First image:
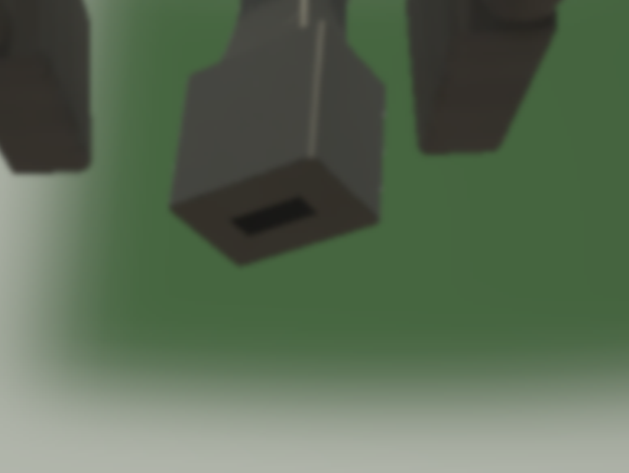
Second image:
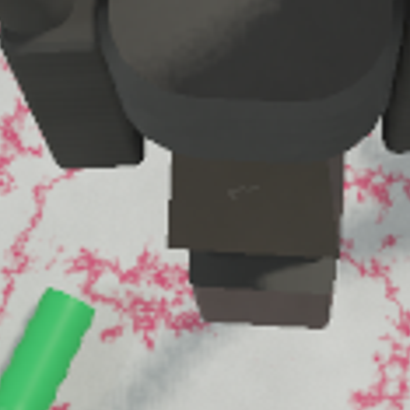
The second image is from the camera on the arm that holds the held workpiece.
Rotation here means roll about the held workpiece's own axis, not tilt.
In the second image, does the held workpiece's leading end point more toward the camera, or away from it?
away

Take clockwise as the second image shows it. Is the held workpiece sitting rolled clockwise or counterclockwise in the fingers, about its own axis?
clockwise

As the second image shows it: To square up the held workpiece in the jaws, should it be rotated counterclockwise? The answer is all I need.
yes

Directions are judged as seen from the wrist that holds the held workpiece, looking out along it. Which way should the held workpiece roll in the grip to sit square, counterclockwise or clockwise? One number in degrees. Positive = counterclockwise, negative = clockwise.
6.3
